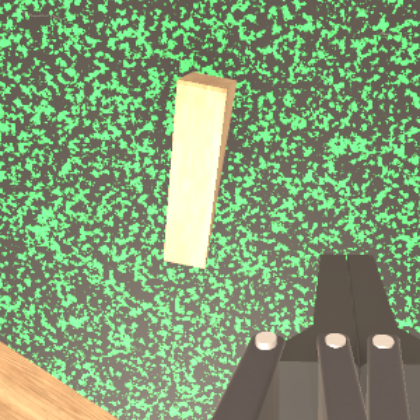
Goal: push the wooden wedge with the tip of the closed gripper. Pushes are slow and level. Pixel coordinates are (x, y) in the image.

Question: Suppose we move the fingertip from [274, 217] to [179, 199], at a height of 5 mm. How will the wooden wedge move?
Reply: It slides, and turns clockwise by about 35° (seen from above).
